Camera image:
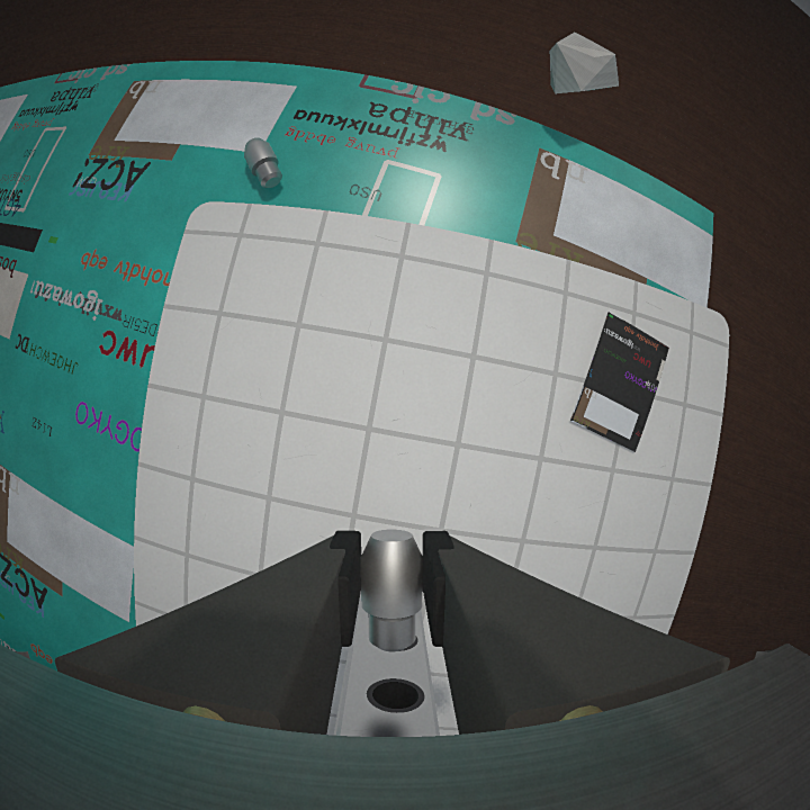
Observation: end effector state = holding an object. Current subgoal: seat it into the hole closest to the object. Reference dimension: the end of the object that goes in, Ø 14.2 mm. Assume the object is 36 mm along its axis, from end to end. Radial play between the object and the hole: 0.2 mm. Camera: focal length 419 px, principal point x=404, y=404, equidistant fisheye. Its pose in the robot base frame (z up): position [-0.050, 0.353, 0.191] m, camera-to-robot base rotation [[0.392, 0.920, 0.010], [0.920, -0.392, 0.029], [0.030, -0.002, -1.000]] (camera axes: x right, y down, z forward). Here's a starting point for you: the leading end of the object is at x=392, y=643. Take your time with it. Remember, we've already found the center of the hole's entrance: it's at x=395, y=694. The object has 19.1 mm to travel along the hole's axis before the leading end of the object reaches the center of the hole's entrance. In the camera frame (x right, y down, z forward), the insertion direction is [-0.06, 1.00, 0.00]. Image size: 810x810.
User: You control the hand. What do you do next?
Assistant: Tilt the object's tail end 3° right, pivoting on its leading end. Move the object 2 mm right and 3 mm towards the camera. Then push it straight in.
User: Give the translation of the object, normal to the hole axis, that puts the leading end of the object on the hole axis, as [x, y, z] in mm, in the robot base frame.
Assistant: [0.9, 1.8, 2.7]
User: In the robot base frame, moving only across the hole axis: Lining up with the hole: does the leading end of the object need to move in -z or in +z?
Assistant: +z
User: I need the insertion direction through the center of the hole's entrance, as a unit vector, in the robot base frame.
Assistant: [0.89, -0.45, 0.00]
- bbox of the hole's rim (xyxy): [372, 681, 418, 709]
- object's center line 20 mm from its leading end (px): x=391, y=586
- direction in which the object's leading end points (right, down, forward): [-0.01, 1.00, -0.01]
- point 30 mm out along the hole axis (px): x=401, y=618
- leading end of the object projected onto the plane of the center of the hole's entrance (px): x=389, y=689
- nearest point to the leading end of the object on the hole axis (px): x=399, y=648
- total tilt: 3°
